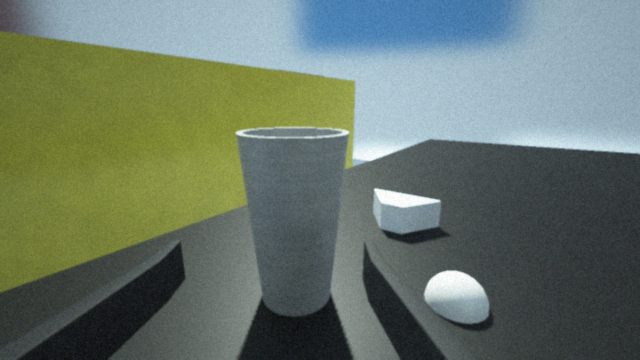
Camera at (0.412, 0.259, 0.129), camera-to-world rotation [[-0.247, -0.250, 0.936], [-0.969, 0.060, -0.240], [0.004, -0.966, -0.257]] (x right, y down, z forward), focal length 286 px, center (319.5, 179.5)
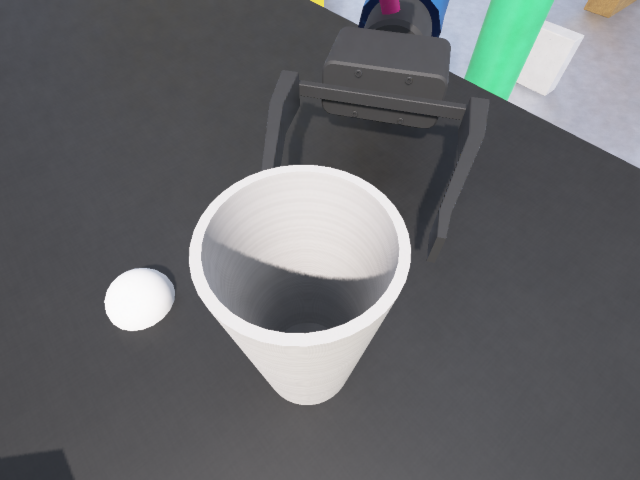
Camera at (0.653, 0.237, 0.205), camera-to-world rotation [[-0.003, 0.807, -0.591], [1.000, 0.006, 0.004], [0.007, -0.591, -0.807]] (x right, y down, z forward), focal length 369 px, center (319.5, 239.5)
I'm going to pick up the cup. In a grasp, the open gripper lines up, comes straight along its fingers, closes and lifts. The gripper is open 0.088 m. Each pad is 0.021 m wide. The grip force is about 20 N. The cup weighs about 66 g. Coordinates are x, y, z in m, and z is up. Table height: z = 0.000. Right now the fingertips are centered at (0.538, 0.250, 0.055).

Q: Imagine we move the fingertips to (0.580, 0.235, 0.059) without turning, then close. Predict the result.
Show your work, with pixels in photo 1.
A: Open fingertips: (221, 217) and (360, 218)
Their height above the table: 0.059 m
Way in: clear.
The fingers overlap it by 0.023 m from their tips.
Width at the pads: 0.056 m
Once gripped, the pads press on it about 20° from head-on.
Weight: about 66 g
Center of mass: (295, 219)
The pads can hold that.
Answer: It's held firmly, and lifts cleanly.

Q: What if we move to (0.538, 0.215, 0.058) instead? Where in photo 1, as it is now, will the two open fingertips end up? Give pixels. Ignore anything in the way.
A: (257, 247) and (427, 247)

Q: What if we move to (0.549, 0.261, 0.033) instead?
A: (170, 291) and (335, 290)

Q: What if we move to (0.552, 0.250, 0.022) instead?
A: (195, 301) and (351, 301)

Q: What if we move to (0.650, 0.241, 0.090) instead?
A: (216, 153) and (322, 153)

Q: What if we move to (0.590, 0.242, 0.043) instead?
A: (214, 235) and (344, 235)

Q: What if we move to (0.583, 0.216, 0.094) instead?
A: (249, 162) and (389, 162)

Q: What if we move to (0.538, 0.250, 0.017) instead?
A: (191, 325) and (360, 325)

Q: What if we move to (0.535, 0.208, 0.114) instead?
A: (266, 137) and (456, 138)
